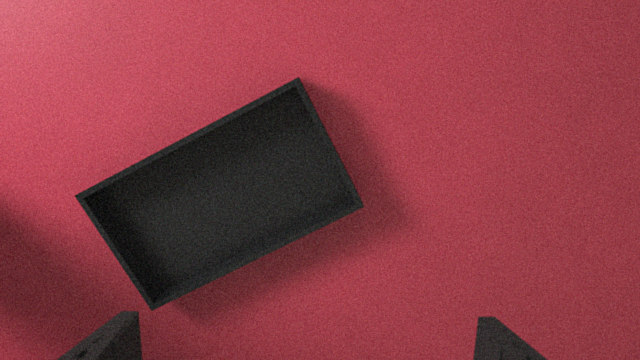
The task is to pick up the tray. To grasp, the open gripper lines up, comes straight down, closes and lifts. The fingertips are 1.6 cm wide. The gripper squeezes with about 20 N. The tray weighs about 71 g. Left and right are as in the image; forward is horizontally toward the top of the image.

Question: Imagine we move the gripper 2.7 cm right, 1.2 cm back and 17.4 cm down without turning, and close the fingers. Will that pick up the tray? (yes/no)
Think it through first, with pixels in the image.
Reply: Open fingertips: (283, 202) and (420, 205)
Their height above the table: 0.9 cm
Way in: clear.
The fingers overlap it by 1.1 cm from their tips.
Width at the pads: 1.9 cm
Once gripped, the pads press on it about 20° from head-on.
Weight: about 71 g
Center of mass: (224, 195), 8.5 cm horizontally from the middle of where it's gripped
The pads can hold that.
Answer: yes

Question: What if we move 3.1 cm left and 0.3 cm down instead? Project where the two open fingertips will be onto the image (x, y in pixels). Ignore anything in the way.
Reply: (35, 331) and (363, 335)

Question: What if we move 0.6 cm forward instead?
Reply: (138, 316) and (476, 321)
